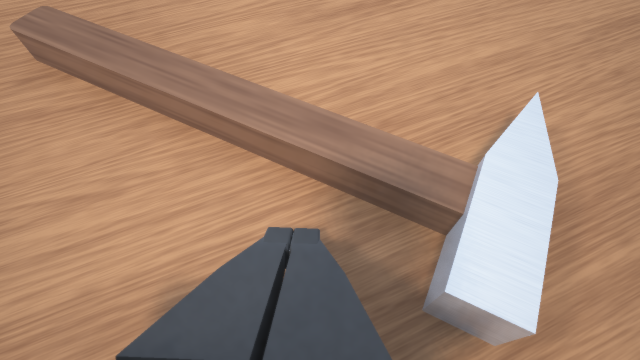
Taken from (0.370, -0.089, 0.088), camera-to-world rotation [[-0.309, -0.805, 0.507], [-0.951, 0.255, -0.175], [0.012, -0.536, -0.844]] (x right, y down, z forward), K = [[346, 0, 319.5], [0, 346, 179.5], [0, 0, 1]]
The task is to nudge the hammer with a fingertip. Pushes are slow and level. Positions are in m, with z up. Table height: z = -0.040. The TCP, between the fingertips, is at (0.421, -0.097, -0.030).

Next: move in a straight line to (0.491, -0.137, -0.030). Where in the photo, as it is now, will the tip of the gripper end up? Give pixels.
(333, 85)

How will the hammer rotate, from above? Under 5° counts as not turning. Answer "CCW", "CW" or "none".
CW

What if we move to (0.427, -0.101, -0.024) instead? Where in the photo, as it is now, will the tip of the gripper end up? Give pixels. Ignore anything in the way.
(299, 212)
